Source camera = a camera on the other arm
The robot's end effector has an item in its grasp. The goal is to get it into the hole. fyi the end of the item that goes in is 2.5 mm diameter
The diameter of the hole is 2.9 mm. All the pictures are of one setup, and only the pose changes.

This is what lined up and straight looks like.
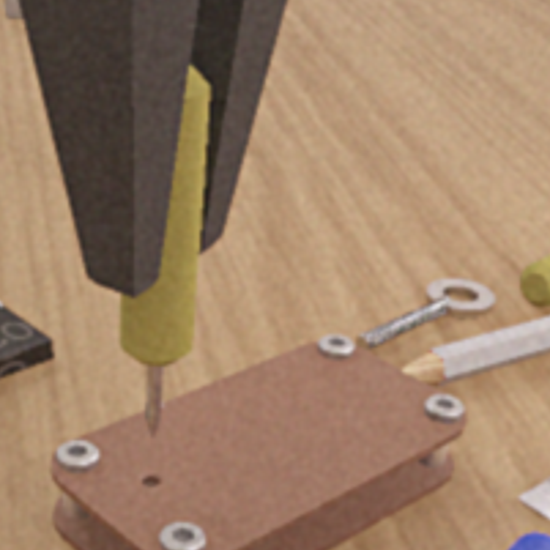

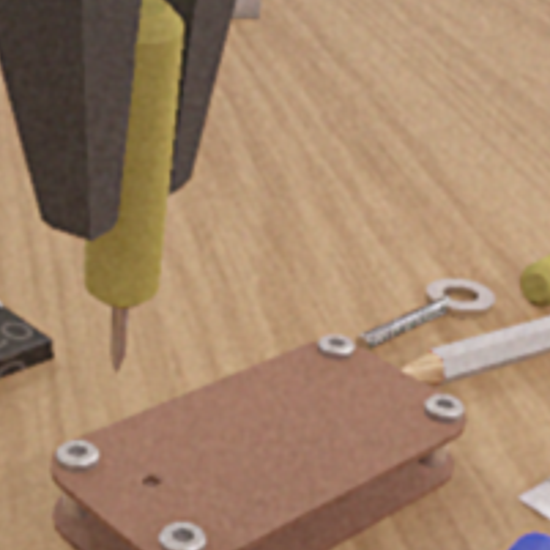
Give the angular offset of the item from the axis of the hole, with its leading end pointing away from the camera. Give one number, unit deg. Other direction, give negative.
10

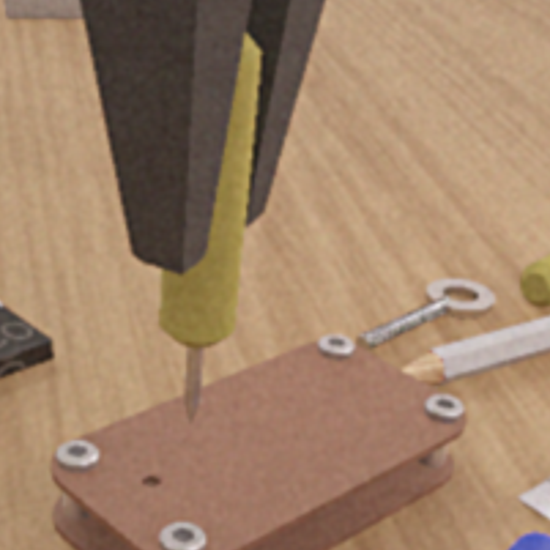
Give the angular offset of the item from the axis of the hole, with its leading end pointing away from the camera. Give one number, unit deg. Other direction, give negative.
0

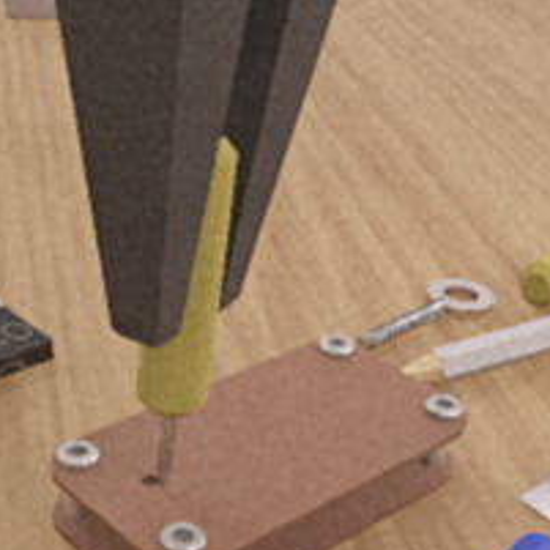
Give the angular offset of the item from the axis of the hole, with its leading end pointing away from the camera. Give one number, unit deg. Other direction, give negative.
-4

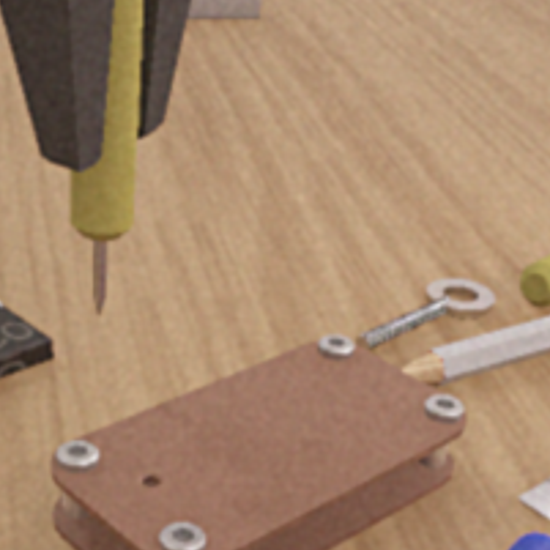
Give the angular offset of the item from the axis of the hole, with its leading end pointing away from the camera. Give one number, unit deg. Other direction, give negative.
-4

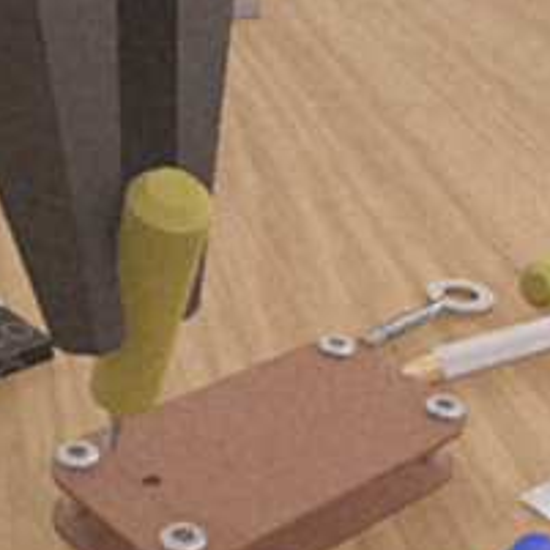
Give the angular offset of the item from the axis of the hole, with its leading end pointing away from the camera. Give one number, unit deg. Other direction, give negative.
18

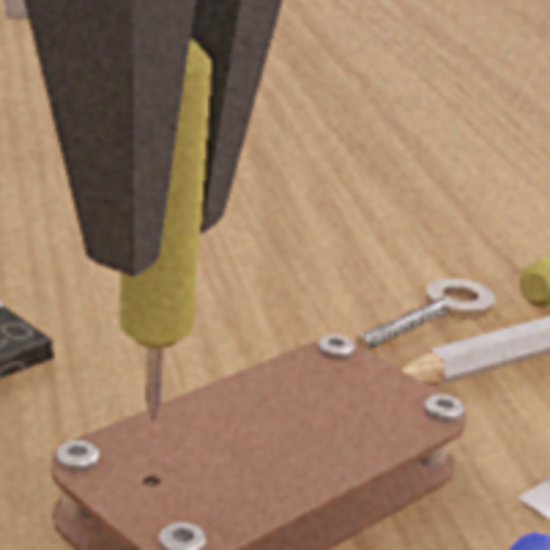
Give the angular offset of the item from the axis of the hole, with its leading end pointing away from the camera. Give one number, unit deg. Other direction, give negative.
0

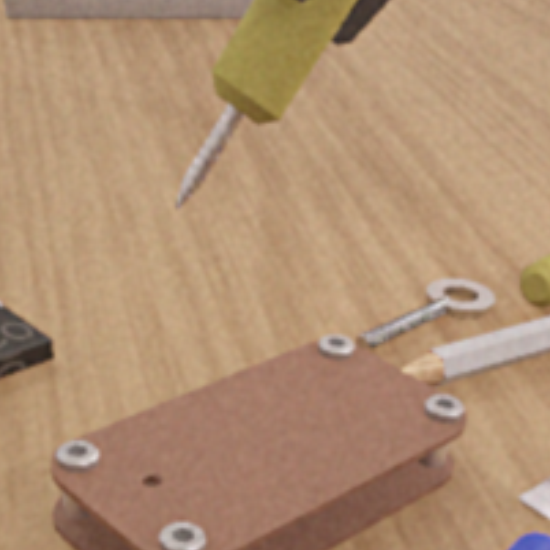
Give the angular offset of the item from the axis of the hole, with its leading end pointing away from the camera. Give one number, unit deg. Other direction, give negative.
-17
